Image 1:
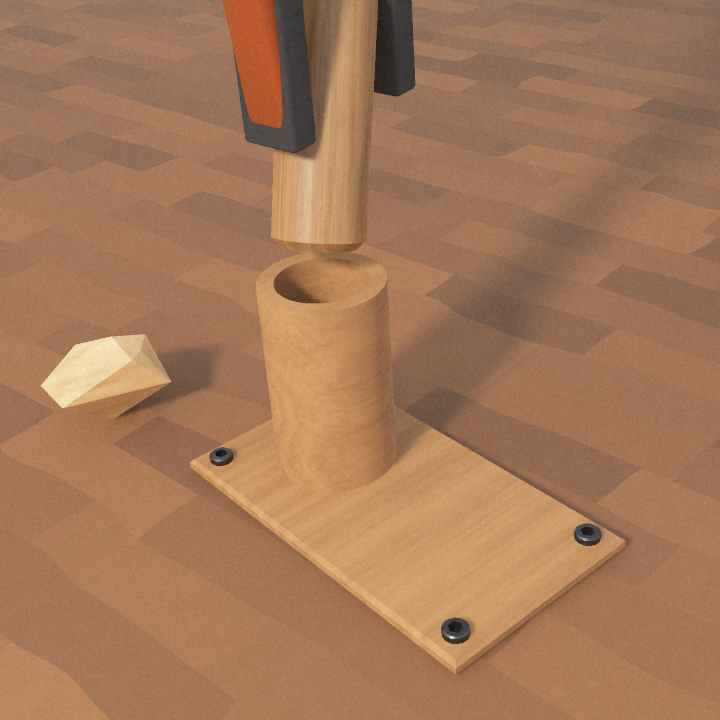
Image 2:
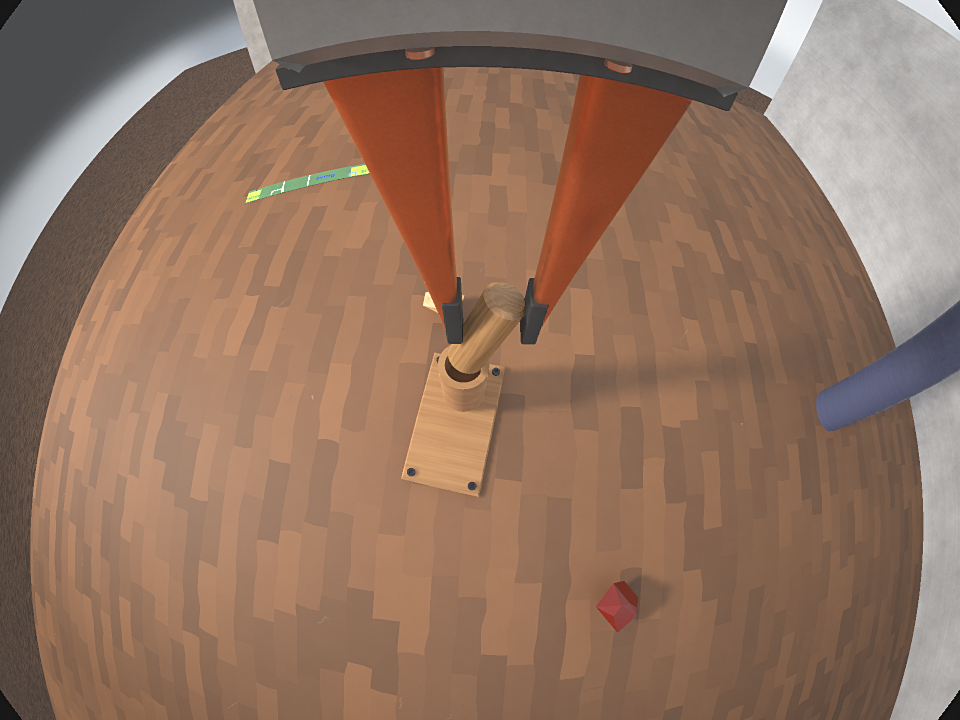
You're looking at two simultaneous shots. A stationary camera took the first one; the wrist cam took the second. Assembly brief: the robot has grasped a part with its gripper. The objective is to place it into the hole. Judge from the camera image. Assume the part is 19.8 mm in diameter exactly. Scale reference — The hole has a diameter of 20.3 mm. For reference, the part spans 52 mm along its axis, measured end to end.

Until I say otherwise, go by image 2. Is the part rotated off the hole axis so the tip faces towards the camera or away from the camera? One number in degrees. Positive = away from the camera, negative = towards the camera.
-7
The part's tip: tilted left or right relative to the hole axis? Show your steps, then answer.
Tip at [464, 358]
50 mm back along its center line: [505, 300]
If it were straight, that would be at [465, 308]
The difference has a component of 40.8 px right
At about 2.48 px/mm, that's 40.8 / 2.48 = 16.5 mm
Its top leans asin(16.5 / 50) = 19° that way, so its tip points left
Answer: left
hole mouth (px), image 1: [321, 280]
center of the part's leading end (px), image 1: [318, 247]
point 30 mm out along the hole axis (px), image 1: [309, 144]
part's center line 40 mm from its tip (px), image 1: [326, 48]
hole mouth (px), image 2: [463, 364]
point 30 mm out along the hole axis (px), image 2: [463, 339]
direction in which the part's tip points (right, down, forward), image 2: [-0.37, 0.47, 0.80]
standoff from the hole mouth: 7.1 mm
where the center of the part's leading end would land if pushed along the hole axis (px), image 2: [464, 363]
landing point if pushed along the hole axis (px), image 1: [321, 278]
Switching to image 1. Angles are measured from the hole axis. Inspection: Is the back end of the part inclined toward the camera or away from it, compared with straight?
The back end is inclined 19° away from the camera.
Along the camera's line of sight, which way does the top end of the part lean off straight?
Away from the camera
